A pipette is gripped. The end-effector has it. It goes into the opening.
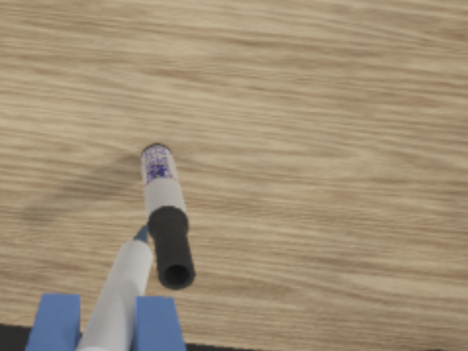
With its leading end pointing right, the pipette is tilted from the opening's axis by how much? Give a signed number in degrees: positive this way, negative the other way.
+8.1
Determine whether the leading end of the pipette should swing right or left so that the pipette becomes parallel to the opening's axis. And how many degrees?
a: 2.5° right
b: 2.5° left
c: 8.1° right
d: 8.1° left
d
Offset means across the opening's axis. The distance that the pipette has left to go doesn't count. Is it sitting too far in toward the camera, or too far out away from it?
Too far in toward the camera
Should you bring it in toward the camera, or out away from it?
Out away from it
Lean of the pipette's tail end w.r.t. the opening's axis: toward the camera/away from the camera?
Toward
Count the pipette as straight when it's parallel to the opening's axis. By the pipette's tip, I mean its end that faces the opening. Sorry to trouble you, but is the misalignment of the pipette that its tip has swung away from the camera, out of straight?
Yes
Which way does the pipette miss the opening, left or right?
left
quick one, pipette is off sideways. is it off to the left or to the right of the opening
to the left
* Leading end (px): (145, 226)
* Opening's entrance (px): (176, 275)
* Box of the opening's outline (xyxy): [163, 264, 189, 285]
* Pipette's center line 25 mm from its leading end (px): (136, 253)
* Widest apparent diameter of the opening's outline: 26 px
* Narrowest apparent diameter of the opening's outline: 21 px
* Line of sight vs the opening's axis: 40.5°
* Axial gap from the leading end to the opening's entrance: 2 mm
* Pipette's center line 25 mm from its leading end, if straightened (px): (149, 271)
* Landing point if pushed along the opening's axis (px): (145, 222)
